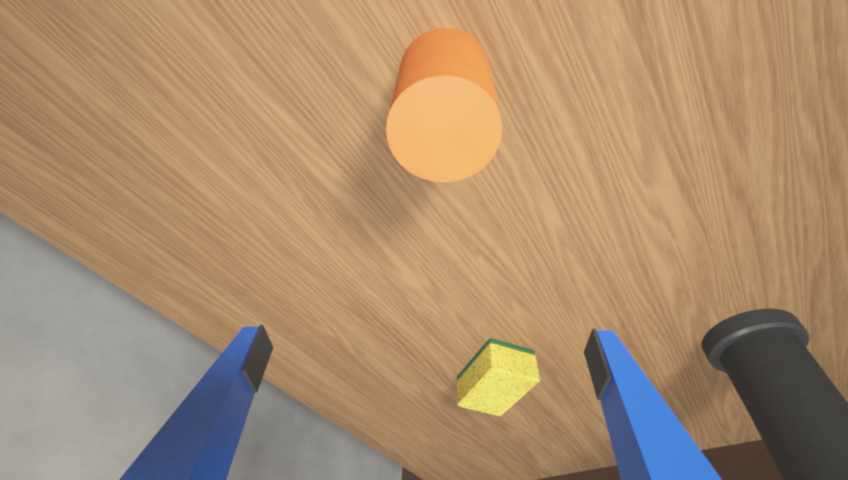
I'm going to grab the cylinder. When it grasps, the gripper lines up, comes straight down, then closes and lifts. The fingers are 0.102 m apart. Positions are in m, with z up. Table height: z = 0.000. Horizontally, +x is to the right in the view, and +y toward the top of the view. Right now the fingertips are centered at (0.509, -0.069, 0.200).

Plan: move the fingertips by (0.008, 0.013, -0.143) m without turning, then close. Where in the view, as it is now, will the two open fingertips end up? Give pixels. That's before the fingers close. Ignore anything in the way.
(356, 110) and (542, 107)

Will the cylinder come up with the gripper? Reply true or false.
true

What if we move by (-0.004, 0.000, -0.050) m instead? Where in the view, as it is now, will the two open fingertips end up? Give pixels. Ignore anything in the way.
(297, 235) and (545, 235)

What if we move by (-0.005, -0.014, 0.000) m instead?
(264, 359) and (562, 364)
